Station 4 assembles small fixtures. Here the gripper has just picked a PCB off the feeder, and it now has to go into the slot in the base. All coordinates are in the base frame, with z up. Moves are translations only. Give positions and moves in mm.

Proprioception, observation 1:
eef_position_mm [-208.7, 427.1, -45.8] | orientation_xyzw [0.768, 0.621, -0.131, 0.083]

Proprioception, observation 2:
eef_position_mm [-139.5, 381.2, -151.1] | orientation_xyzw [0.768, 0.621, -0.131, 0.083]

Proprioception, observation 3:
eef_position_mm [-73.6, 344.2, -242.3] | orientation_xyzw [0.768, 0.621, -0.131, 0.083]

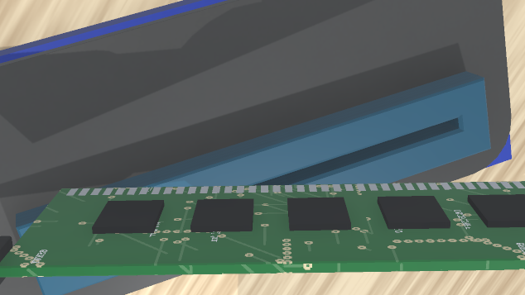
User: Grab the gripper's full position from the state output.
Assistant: [-73.6, 344.2, -242.3]

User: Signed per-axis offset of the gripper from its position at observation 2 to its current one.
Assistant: [65.9, -37.0, -91.2]

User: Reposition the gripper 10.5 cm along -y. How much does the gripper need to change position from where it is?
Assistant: [0.0, -105.0, 0.0]

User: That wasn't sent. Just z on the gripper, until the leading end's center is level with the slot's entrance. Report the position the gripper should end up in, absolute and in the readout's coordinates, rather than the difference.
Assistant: [-73.6, 344.2, -255.7]
